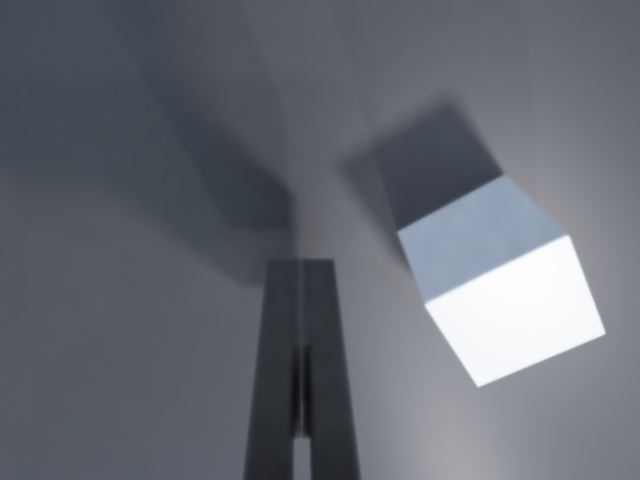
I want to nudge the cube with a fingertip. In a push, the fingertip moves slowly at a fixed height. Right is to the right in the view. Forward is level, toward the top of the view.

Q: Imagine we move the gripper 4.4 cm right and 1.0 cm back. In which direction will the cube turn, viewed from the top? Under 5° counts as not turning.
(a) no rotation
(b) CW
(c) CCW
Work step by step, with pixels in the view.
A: The push goes from [301, 304] to [509, 336].
In the view, it goes mostly right.
The center of mass is at [491, 278].
The push's line passes below the center of mass.
Pushing right, below the center of mass, turns it counterclockwise.
Answer: c

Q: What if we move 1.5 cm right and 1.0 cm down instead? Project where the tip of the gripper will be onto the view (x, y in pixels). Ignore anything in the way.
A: [371, 271]
